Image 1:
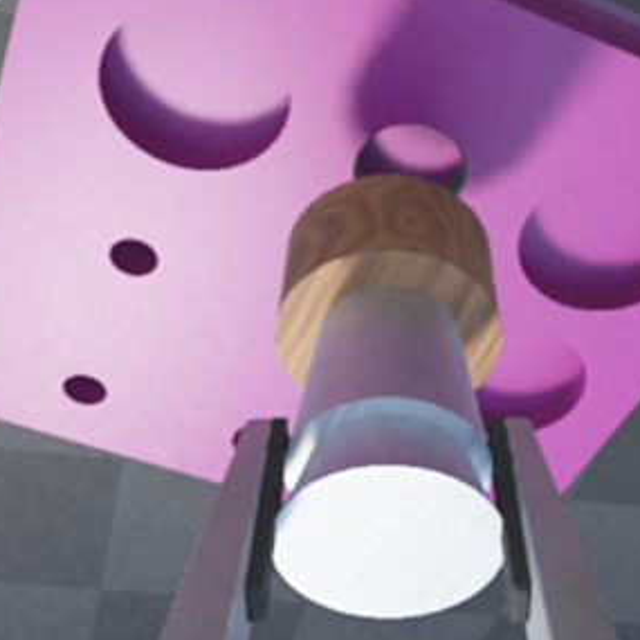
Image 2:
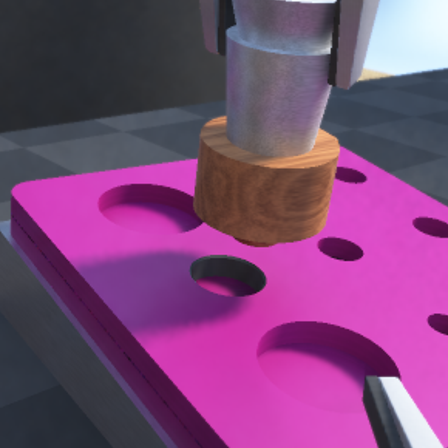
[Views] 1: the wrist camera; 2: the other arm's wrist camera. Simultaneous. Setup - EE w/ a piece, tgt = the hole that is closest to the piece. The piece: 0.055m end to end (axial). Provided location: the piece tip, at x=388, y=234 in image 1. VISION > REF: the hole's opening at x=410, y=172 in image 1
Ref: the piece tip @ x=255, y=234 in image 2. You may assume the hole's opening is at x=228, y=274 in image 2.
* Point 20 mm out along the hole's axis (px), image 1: x=408, y=255
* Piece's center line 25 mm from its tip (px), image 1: x=388, y=350
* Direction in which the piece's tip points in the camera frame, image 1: [0.00, -0.57, 0.82]
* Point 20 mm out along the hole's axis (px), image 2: x=242, y=196
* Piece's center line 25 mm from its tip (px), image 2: x=271, y=130
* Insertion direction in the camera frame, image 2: [-0.12, 0.88, 0.45]
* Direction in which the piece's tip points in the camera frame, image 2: [-0.08, 0.88, 0.46]
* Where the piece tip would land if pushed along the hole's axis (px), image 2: x=248, y=273
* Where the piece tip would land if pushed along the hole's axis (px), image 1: x=390, y=193
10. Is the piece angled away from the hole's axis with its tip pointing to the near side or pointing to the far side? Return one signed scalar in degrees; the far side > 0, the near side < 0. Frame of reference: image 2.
0.9
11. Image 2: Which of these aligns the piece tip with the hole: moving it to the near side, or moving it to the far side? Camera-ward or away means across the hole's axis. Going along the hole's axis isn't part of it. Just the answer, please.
Near side
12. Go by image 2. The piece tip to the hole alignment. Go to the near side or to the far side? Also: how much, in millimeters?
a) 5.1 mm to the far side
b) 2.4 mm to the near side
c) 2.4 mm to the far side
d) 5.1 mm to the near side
b
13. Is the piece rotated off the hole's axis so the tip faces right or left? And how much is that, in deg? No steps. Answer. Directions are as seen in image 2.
2.2° right
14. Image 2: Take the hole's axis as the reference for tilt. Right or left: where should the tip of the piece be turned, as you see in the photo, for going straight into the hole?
left
